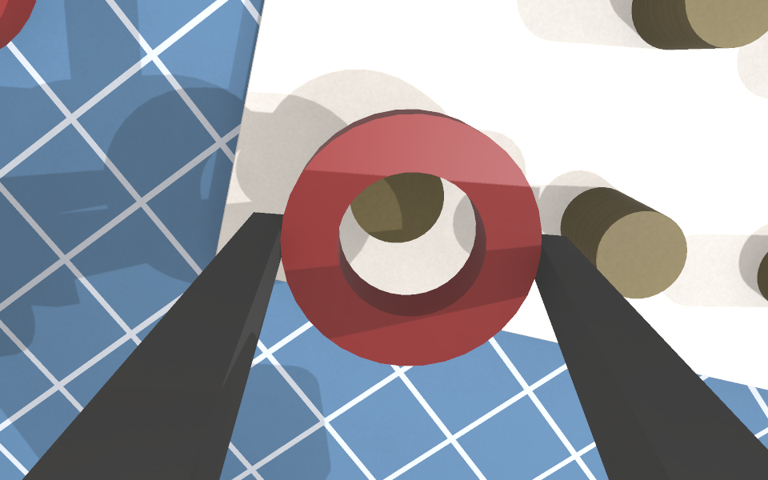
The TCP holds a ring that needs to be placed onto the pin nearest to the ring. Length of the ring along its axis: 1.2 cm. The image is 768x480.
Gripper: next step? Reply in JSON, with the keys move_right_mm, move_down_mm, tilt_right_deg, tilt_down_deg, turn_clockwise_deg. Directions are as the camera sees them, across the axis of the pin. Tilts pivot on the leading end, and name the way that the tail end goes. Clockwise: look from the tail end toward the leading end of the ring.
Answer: {"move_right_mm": -2.1, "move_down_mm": -6.2, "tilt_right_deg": 0, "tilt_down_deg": 0, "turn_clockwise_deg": 0}

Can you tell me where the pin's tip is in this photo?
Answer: [396, 197]

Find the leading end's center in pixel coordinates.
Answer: [407, 230]

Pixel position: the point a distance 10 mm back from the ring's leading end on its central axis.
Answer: [411, 243]

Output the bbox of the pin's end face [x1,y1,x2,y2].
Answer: [349, 150, 443, 242]

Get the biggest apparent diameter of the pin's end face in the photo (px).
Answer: 95 px

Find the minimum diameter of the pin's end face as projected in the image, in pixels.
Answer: 92 px

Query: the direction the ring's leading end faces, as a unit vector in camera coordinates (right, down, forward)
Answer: [-0.03, -0.26, 0.96]

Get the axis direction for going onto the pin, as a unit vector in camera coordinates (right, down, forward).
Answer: [-0.03, -0.26, 0.96]

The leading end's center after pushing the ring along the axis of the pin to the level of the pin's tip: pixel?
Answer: [407, 227]

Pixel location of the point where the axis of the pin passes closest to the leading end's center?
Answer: [397, 199]
